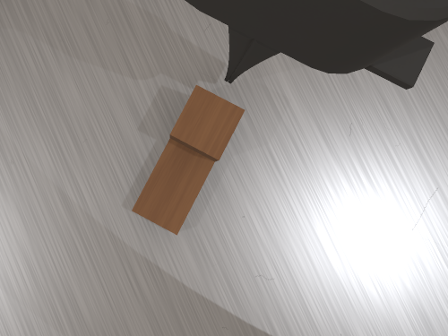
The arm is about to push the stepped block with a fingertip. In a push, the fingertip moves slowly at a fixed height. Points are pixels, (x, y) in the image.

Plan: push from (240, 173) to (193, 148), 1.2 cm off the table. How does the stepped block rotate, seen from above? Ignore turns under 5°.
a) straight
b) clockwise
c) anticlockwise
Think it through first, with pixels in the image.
In the image, it goes mostly left.
The center of mass is at (193, 148).
The push's line passes through the center of mass.
Pushing left, through the center of mass, slides it with almost no turn.
Answer: a
